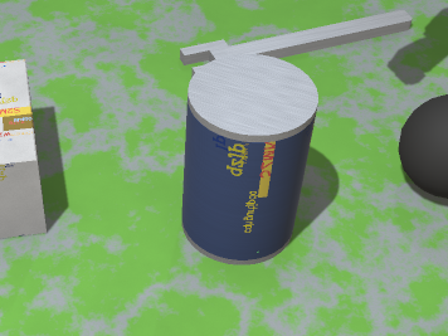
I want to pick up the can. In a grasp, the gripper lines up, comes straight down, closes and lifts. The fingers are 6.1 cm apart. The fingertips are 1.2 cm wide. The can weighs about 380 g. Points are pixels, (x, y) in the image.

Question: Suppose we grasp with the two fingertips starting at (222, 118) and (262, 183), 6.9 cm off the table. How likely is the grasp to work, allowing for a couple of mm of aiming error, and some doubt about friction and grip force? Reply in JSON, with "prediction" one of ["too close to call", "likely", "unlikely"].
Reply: {"prediction": "unlikely"}
